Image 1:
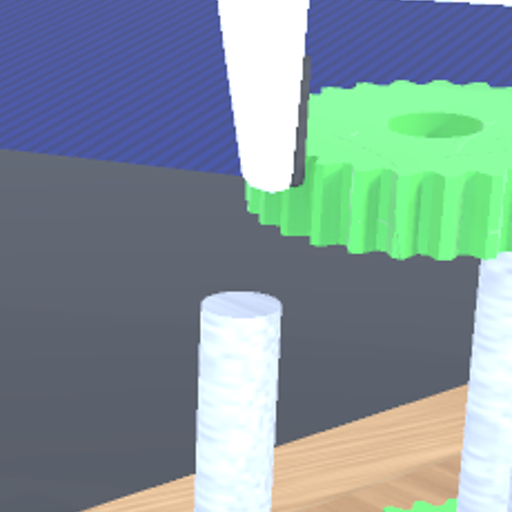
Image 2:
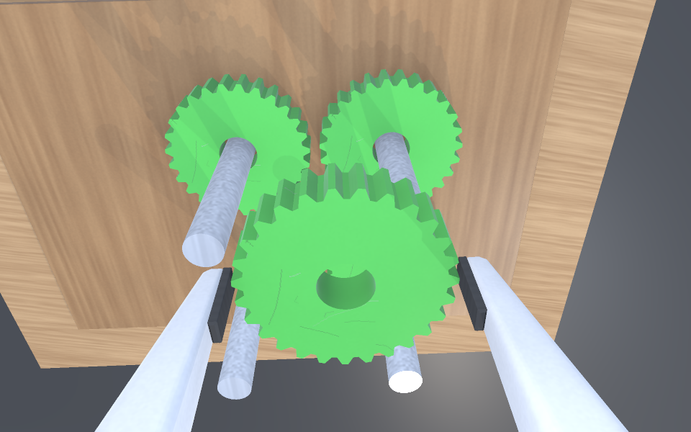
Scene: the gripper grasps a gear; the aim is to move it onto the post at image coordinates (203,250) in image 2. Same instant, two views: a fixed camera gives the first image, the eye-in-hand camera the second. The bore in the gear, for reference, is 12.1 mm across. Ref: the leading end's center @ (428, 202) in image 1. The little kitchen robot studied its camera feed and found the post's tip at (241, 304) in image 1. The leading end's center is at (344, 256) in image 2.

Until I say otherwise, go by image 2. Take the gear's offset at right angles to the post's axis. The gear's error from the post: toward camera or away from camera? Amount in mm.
Toward camera, 9 mm.

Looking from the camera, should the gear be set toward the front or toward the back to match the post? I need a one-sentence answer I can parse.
It should be set toward the back.
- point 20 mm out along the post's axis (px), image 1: (248, 145)
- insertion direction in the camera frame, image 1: [0.05, 0.90, 0.43]
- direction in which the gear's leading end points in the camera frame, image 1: [0.05, 0.90, 0.43]
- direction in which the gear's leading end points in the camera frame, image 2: [-0.03, -0.54, 0.84]
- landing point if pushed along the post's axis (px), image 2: (343, 240)
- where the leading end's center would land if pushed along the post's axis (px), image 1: (424, 247)
